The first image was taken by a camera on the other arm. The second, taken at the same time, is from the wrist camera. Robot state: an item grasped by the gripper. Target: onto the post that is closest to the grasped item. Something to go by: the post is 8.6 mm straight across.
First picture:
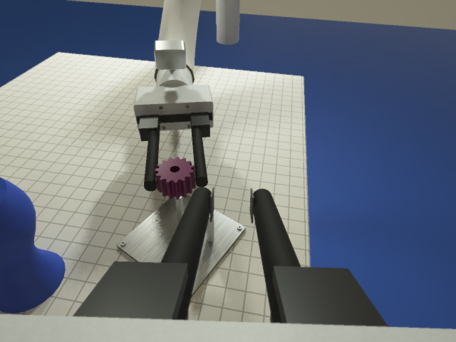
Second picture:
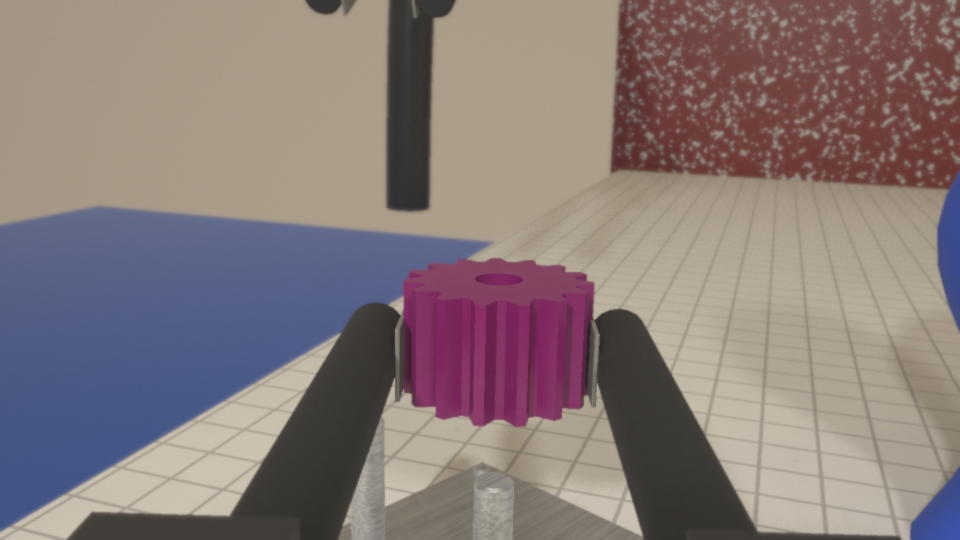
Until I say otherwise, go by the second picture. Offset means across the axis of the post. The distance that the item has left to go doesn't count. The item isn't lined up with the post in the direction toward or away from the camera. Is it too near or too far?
Too far
